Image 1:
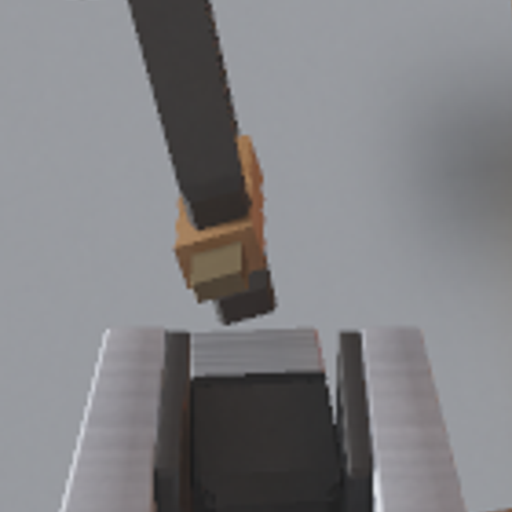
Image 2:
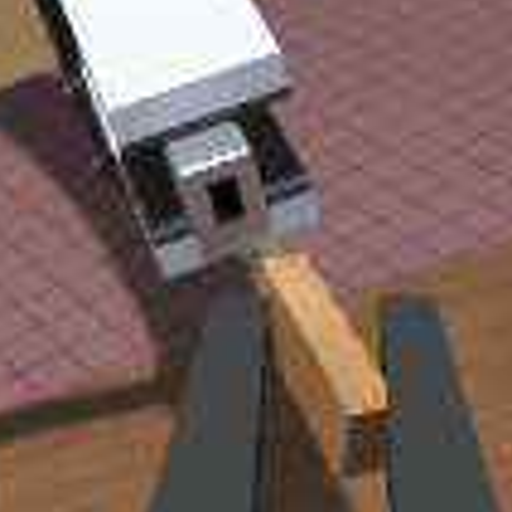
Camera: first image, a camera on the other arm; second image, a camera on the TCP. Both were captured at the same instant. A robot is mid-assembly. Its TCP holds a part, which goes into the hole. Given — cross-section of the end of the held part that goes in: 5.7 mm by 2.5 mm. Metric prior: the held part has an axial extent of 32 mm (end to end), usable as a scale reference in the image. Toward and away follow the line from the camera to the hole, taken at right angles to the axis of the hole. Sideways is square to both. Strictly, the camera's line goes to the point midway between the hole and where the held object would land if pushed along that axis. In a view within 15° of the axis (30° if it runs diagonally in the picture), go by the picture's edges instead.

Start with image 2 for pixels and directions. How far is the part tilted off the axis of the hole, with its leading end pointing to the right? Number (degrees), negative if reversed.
-2

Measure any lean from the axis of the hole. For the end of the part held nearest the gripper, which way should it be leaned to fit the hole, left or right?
left

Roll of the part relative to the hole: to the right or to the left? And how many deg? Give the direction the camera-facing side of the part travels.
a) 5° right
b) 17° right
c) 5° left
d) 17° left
b

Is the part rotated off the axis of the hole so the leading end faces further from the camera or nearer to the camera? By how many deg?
nearer, 4°

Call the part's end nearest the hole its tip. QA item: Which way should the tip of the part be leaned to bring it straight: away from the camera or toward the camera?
The tip should be leaned 4° away from the camera.

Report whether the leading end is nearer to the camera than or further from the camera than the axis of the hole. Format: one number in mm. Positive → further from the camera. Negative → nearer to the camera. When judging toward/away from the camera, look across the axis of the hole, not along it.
-2.4

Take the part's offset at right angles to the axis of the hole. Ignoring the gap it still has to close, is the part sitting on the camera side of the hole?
Yes

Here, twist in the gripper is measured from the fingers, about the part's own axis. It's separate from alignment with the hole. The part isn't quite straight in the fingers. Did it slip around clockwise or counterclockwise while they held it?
It slipped around clockwise, 6 degrees.
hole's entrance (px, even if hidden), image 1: (251, 371)
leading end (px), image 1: (219, 287)
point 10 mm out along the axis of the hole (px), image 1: (245, 315)
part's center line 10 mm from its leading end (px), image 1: (220, 243)
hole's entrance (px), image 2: (227, 202)
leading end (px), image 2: (259, 255)
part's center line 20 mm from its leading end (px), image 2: (323, 364)
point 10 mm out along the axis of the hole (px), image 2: (249, 244)
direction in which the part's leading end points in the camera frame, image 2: [-0.37, -0.55, 0.75]
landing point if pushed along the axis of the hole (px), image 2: (223, 187)
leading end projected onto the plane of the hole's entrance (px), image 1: (227, 373)
